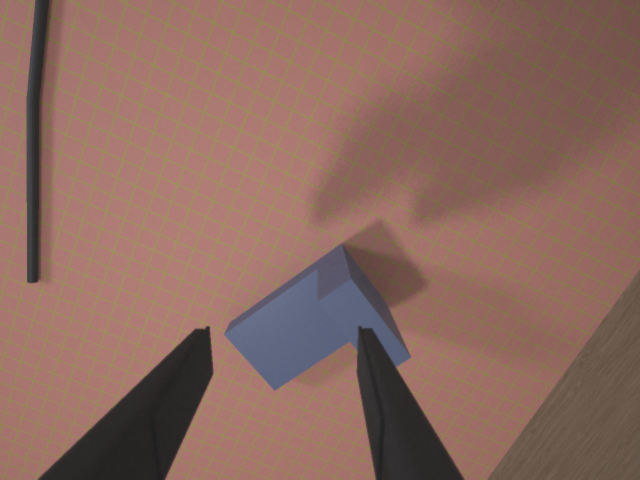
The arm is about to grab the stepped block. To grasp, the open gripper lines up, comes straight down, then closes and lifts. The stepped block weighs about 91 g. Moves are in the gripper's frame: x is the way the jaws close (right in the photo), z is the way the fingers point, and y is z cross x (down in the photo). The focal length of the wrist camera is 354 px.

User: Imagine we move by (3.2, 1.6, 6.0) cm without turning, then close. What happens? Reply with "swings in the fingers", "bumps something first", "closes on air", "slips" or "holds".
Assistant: holds

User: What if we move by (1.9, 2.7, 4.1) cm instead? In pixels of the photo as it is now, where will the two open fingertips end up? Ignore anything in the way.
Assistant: (284, 352) and (386, 352)

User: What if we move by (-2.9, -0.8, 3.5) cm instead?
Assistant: (163, 285) and (277, 285)
